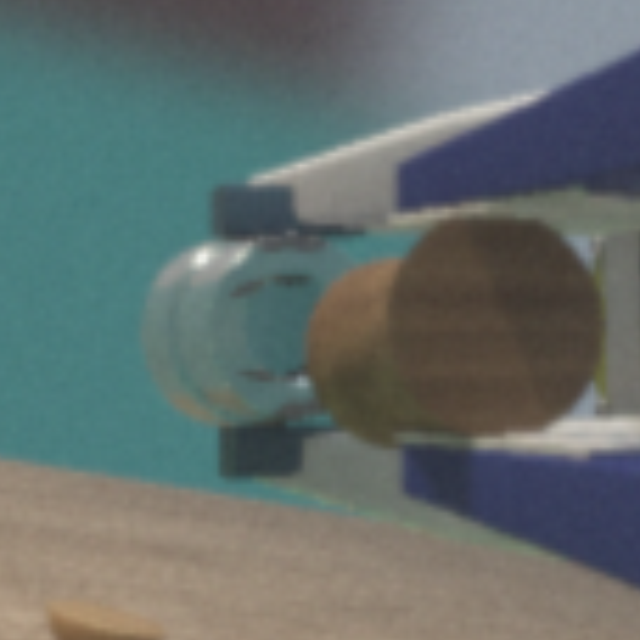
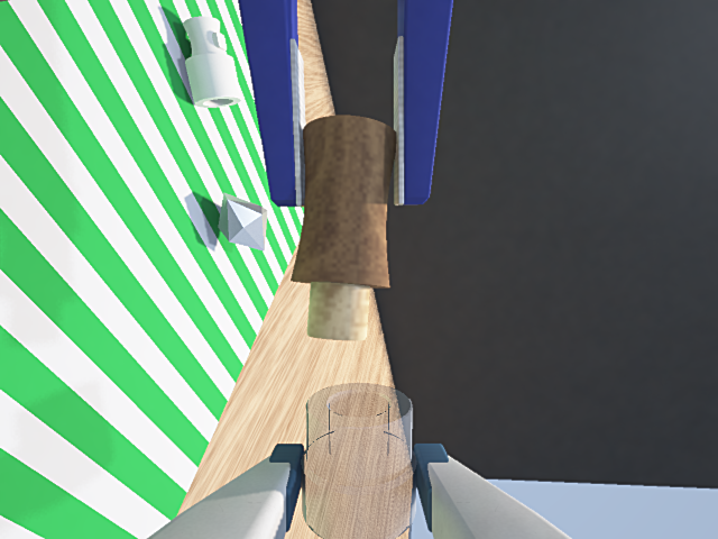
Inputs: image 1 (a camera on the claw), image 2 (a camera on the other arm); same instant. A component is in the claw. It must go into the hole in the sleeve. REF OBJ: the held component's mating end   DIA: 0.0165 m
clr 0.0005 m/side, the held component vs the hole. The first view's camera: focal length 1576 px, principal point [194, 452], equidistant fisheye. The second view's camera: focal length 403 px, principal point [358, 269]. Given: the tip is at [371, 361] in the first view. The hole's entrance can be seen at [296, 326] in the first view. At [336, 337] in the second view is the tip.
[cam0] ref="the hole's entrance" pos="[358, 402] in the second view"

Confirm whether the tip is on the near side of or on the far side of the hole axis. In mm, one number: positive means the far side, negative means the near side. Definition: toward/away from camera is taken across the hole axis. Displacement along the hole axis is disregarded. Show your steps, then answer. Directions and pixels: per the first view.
The first view: tip at [371, 361], hole at [296, 326]
The second view: tip at [336, 337], hole at [358, 402]
Let g be the gap along the axis, d the offset away from the first view's camera, and s the offset downward in the first view
s ≈ 6.3 mm
In the first view it looks 10.8 mm out along the axis: 0.39 g + 0.92 d - 0.03 s = 10.8
In the second view it looks 16.8 mm out along the axis: 0.91 g - 0.4 d - 0.02 s = 16.8
Solving: g = 20.1 mm, d = 3.4 mm
So: 3.4
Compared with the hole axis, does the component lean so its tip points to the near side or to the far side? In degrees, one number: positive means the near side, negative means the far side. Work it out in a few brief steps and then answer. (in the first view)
If it were straight, the component would be seen about 26° from end-on
It's seen about 16° from end-on
Its tail end leans 26 - 16 = 10° to the near side, so its tip points to the far side
So: -10
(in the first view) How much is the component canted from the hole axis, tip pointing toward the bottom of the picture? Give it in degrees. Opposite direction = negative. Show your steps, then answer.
Tip at [371, 361]
50 mm back along its center line: [480, 329]
If it were straight, that would be at [546, 355]
The difference has a component of 30.6 px toward the top of the picture
At about 8.16 px/mm, that's 30.6 / 8.16 = 3.8 mm
Its tail end leans asin(3.8 / 50) = 4° that way, so its tip points toward the bottom of the picture
So: 4
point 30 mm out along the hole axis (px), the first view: [377, 319]
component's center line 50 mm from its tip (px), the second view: [349, 160]
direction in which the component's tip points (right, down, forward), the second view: [-0.07, 0.99, -0.08]
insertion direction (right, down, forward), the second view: [0.00, 1.00, 0.10]
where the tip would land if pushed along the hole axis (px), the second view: [336, 407]
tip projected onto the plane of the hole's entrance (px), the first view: [318, 364]
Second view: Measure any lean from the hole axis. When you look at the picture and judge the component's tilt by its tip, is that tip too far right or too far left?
The tip is too far left.
